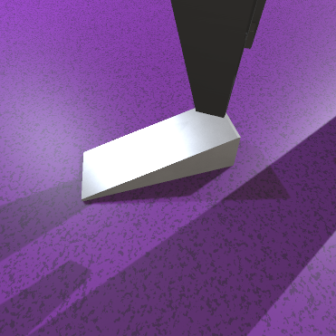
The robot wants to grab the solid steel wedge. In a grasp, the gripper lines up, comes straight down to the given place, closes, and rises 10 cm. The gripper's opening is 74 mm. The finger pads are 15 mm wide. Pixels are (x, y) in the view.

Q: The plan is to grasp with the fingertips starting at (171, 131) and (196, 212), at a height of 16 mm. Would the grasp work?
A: No
